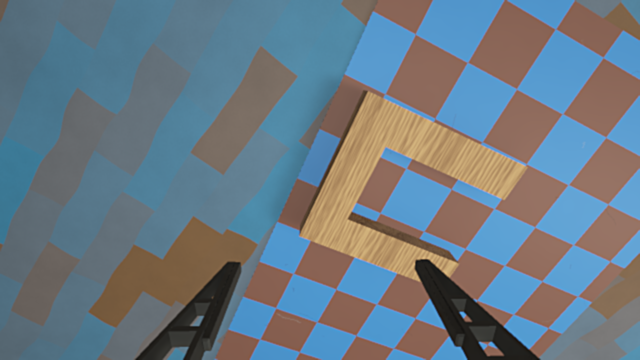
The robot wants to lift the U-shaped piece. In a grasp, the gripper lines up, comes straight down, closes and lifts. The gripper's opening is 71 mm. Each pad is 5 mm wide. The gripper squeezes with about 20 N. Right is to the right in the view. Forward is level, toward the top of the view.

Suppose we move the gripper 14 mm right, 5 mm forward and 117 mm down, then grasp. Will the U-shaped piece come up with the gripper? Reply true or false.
true
